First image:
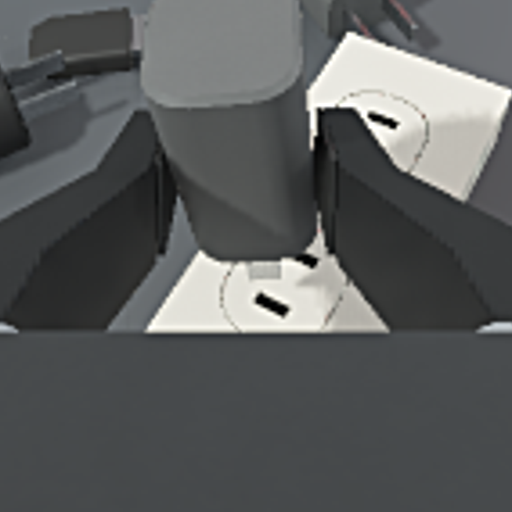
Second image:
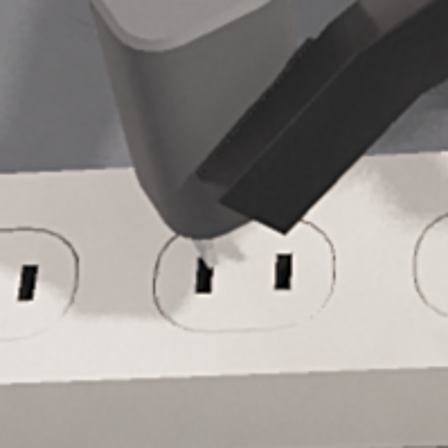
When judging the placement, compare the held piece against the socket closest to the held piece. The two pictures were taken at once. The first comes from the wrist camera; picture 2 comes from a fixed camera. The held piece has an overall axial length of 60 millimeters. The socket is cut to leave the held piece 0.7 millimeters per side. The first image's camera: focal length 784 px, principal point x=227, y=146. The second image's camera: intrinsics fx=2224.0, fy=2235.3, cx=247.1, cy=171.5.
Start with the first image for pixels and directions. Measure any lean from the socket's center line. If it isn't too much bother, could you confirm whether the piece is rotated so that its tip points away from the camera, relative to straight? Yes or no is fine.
No
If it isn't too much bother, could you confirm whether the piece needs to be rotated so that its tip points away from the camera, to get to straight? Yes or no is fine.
Yes
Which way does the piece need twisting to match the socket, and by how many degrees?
Clockwise, 30°
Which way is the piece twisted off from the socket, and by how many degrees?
Counterclockwise, 30°
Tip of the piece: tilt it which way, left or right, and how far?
4° to the left
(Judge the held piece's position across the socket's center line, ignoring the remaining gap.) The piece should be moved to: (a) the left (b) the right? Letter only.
b
